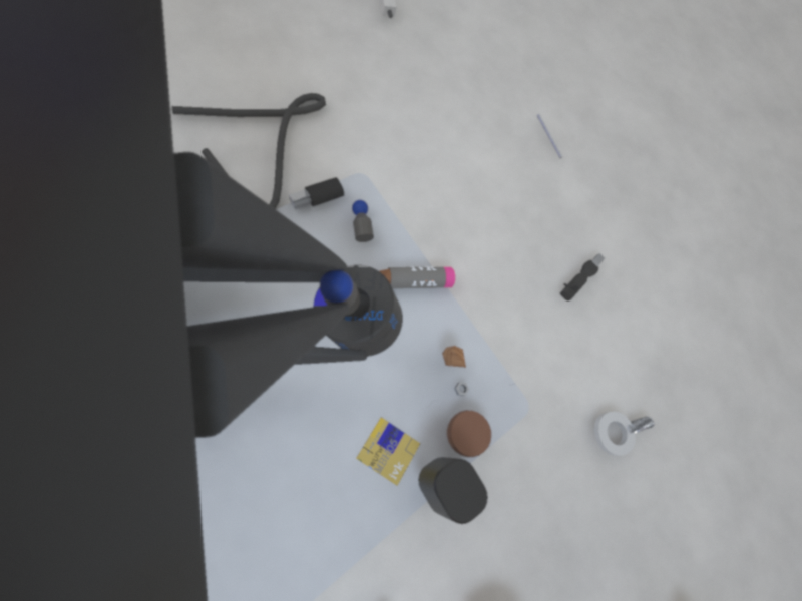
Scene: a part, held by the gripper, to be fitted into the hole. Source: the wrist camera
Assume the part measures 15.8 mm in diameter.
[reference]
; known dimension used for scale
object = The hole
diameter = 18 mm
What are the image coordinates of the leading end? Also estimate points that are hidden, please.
[343, 299]

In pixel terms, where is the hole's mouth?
[352, 303]

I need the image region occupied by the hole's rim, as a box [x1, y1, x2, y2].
[335, 287, 370, 320]

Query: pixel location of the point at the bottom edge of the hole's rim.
[352, 320]

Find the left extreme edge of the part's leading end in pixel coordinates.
[328, 299]

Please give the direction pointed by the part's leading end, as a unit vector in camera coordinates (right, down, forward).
[-0.02, 0.20, 0.98]

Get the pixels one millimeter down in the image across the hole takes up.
1.8

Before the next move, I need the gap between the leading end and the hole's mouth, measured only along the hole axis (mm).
8.8 mm

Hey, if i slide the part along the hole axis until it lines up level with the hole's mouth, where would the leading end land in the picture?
[348, 305]

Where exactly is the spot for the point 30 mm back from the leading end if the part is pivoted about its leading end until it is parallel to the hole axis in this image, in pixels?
[323, 274]

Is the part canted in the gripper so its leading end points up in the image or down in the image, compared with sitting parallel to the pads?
down

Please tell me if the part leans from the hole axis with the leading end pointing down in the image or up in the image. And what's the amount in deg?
up, 9 degrees

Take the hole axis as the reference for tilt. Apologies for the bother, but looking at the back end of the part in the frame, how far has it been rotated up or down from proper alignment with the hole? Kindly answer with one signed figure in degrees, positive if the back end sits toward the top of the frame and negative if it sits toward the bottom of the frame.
-9°

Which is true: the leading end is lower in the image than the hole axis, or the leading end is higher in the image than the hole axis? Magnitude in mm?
lower, 0.8 mm

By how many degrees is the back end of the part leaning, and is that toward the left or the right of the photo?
10°, toward the right.

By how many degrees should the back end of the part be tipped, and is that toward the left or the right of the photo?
10°, toward the left.

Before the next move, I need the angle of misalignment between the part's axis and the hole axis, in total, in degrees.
14 degrees
